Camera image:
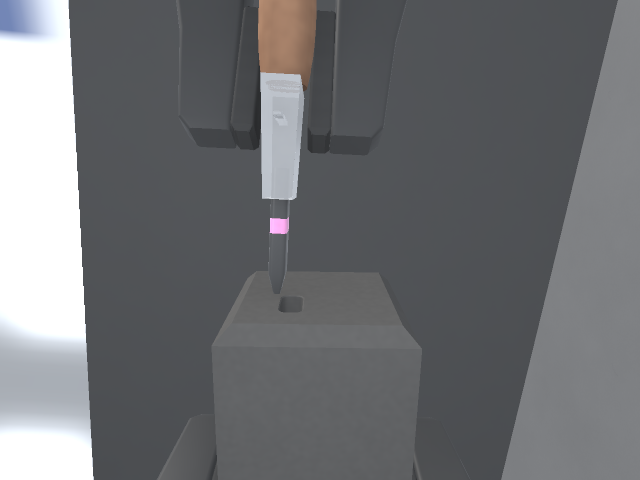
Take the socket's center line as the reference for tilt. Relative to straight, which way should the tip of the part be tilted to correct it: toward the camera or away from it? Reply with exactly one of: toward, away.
away
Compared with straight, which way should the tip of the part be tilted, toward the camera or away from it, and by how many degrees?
Away from the camera, 6°
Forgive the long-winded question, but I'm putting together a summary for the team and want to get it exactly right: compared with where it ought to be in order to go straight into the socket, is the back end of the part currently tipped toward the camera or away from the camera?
Away
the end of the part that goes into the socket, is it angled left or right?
left
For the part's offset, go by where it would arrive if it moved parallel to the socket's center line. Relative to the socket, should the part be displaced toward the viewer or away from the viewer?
Toward the viewer
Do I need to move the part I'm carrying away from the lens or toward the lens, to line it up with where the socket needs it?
I need to move it toward the lens.
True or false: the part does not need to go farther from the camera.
True
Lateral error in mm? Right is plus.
-1.5 mm
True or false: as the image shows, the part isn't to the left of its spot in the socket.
False
